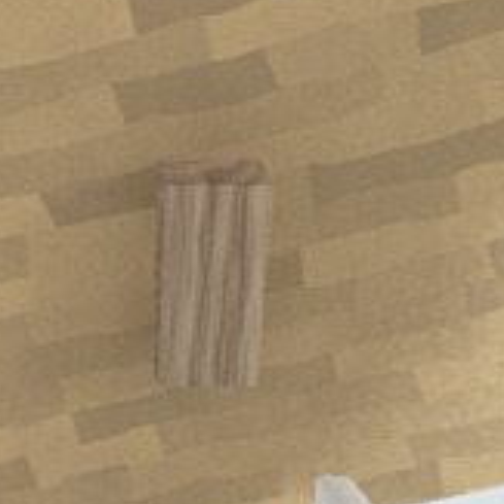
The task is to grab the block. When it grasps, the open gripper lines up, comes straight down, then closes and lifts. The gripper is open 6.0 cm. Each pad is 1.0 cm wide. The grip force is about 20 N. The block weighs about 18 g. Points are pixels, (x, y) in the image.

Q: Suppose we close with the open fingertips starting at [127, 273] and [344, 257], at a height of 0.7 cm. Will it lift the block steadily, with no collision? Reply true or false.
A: true
